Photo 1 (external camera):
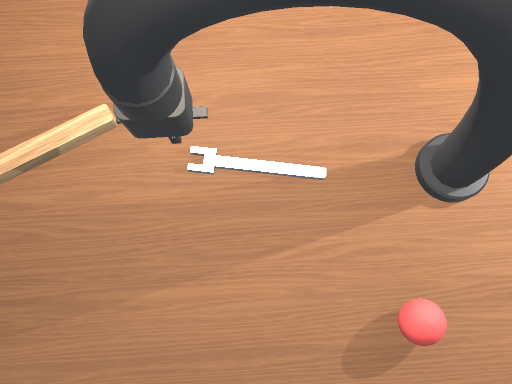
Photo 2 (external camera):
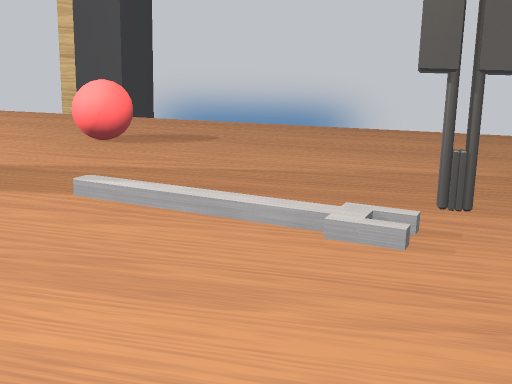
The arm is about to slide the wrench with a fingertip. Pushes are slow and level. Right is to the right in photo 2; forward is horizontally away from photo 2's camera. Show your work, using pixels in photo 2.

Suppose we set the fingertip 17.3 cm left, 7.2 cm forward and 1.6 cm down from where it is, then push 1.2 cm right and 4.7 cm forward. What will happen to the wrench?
Center of mass: (241, 206)
Path: (63, 196) to (109, 178)
Looking along the push, its line passes 9.1 cm left of the center of mass.
Pushing on the left turns it clockwise.
Answer: It slides, and turns clockwise by about 15° (seen from above).
